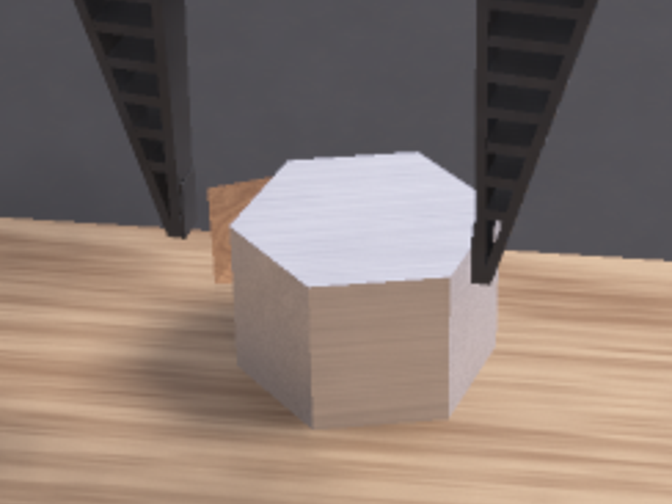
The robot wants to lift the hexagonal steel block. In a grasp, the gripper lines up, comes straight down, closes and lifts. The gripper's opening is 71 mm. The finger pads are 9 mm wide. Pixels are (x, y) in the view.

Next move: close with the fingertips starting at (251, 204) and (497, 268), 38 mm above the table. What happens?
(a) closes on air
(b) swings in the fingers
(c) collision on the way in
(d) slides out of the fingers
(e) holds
e
